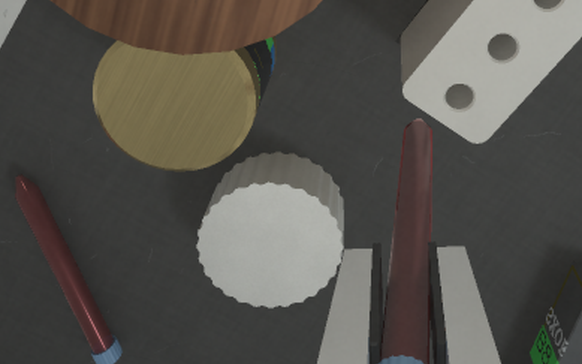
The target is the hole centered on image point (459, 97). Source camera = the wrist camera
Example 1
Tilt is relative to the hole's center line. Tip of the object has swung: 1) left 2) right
2
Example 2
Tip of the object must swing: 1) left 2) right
1
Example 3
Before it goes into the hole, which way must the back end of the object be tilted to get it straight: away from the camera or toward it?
The back end must be tilted 2° away from the camera.
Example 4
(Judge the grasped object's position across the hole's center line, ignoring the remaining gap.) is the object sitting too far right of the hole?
no
